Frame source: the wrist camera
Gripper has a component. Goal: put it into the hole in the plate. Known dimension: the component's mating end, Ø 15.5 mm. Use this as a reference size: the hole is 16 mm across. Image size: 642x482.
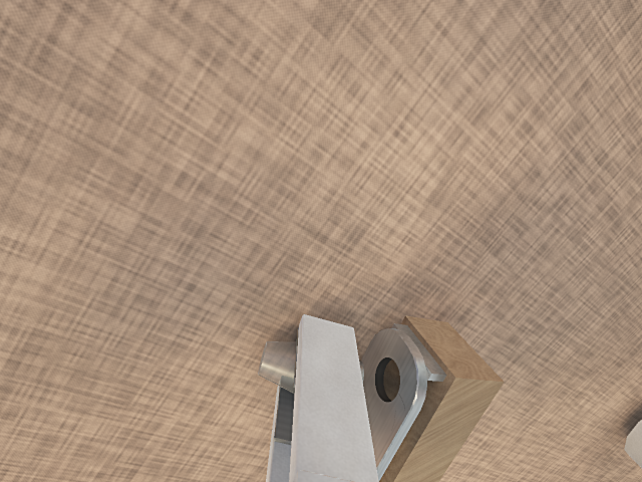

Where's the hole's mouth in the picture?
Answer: (387, 379)
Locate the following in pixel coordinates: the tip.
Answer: (356, 381)
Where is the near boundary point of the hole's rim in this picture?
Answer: (400, 380)
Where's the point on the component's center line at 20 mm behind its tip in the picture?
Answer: (303, 368)
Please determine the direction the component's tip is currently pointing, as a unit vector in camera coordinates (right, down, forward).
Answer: [0.95, 0.28, 0.11]
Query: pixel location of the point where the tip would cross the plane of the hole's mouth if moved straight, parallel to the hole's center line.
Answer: (385, 384)
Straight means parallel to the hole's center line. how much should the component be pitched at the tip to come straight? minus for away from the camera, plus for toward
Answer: -15°
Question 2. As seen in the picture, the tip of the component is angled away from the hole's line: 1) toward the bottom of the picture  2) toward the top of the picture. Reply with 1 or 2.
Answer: 1
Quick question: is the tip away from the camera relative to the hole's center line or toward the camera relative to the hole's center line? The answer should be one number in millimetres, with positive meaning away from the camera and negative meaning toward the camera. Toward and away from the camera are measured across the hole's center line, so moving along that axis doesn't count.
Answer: +0.7
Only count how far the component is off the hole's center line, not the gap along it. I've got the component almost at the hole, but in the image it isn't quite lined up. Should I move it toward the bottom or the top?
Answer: top
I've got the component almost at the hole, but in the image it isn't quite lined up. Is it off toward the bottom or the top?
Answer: bottom
